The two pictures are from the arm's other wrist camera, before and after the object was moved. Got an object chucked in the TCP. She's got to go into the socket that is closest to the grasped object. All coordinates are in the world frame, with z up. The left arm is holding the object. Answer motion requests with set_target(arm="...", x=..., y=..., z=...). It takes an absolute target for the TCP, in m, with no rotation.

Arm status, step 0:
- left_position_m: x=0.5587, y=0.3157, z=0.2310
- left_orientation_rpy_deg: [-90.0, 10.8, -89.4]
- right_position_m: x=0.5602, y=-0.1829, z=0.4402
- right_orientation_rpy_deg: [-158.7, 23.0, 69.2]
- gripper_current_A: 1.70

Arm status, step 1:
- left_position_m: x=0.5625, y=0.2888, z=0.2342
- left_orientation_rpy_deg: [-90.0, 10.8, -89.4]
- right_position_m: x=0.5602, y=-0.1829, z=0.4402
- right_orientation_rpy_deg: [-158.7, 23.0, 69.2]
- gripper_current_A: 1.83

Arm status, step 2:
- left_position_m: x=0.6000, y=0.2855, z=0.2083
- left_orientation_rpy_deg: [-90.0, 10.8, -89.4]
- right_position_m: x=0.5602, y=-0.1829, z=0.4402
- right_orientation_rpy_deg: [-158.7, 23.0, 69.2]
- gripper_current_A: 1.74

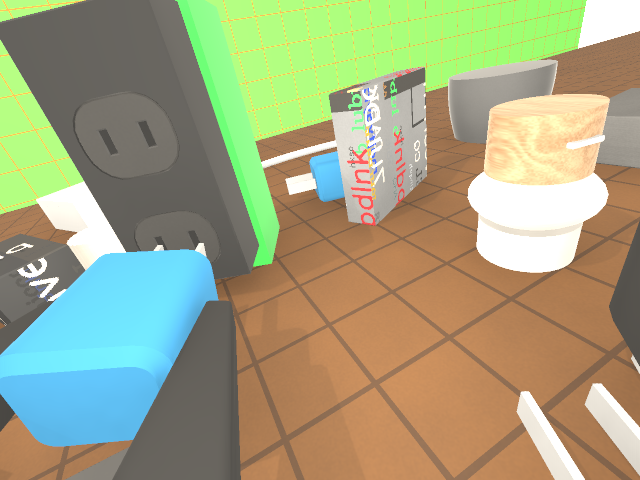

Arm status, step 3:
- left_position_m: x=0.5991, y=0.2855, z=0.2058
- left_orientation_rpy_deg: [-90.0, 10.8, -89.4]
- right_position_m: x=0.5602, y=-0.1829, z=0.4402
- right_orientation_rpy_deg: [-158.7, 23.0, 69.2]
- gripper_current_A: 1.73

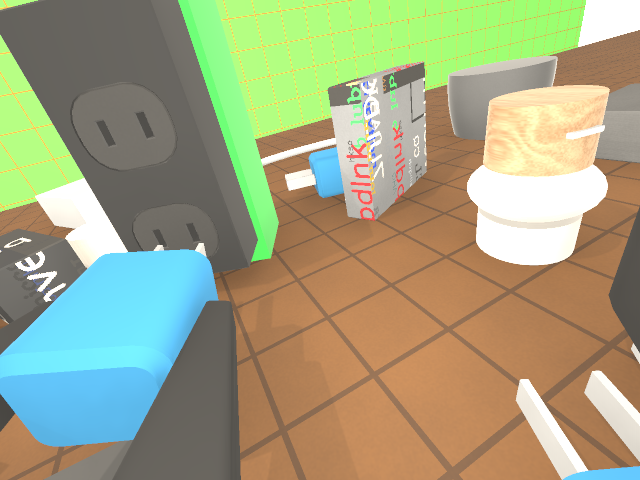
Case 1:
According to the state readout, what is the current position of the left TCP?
x=0.5991, y=0.2855, z=0.2058
